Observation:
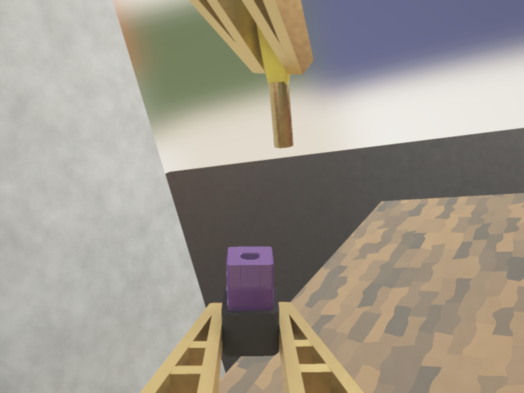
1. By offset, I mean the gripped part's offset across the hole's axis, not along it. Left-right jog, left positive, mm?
7.8 mm
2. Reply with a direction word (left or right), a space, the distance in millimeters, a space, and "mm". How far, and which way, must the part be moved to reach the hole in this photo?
left 7.8 mm
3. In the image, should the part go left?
Yes
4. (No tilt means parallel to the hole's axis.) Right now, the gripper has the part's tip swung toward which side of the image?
Right
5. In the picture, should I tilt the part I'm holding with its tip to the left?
Yes
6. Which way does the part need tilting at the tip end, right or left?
Left
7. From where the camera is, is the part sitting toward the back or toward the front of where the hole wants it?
front
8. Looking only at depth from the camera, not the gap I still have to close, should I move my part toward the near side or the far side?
Toward the far side.
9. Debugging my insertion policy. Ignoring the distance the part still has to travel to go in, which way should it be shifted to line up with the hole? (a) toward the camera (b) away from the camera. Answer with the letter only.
b
